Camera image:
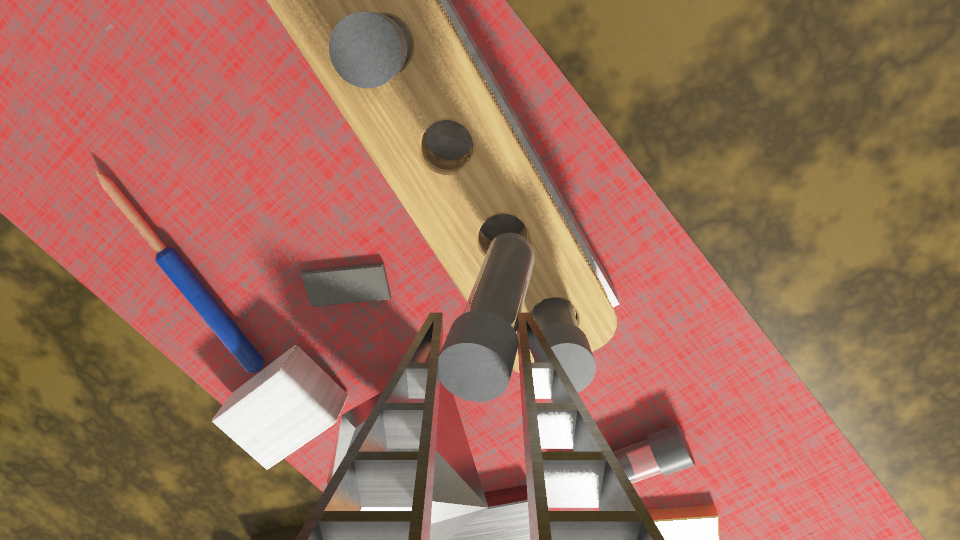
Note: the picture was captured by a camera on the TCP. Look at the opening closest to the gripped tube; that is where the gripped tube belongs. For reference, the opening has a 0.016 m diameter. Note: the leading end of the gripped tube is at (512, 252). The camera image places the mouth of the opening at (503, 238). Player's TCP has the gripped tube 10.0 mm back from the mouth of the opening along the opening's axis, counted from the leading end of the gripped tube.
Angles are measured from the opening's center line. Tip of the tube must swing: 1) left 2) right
1
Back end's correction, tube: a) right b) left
a
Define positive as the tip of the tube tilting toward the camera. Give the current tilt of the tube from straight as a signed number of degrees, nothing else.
8
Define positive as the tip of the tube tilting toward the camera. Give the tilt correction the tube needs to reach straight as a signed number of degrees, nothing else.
-8
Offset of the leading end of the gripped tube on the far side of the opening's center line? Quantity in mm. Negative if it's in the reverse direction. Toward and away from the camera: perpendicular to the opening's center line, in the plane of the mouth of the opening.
1.3
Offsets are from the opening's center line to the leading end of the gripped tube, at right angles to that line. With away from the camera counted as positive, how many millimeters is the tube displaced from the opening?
1.3 mm
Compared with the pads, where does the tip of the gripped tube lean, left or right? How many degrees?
12° right
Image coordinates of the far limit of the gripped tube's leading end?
(515, 270)
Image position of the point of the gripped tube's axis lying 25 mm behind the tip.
(497, 296)
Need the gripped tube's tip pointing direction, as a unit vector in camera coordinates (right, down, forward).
[0.20, -0.51, 0.84]
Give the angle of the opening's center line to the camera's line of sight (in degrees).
19
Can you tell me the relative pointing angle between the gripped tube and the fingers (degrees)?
12
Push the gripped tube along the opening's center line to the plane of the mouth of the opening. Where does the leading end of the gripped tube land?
(511, 241)
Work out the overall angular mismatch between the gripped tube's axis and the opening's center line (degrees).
15
